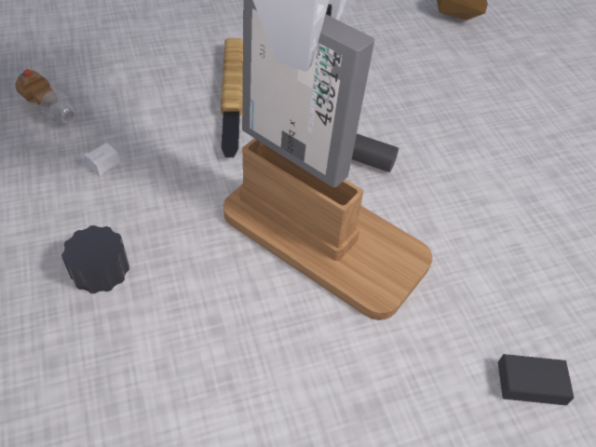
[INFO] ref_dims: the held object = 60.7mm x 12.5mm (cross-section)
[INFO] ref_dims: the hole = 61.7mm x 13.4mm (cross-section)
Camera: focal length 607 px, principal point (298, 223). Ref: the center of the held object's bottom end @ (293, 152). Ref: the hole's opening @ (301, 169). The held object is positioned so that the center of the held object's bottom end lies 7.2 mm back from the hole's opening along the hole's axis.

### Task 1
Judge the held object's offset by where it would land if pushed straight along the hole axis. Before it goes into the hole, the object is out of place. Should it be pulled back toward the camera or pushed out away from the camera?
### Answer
Pulled back
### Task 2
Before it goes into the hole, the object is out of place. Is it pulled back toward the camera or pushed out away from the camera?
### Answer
Pushed out
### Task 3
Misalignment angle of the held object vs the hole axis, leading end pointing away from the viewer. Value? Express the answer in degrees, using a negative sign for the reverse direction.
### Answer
-2
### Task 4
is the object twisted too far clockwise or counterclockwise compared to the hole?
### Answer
clockwise
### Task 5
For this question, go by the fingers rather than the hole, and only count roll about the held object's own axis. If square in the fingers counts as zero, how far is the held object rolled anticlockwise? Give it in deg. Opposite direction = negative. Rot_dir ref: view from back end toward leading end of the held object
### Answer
-14
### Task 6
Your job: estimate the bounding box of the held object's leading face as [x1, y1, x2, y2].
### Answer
[240, 118, 349, 188]
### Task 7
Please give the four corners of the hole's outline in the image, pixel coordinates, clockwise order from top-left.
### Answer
(246, 148), (263, 134), (359, 191), (343, 206)
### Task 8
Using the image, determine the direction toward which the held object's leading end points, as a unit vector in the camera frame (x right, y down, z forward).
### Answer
[-0.08, 0.65, 0.75]
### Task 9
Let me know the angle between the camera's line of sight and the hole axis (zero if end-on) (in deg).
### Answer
44
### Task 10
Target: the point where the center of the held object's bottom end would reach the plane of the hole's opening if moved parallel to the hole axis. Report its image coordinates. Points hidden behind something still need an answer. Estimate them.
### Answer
(293, 162)
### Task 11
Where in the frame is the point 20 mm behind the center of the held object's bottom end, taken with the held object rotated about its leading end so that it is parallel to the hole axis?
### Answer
(295, 121)
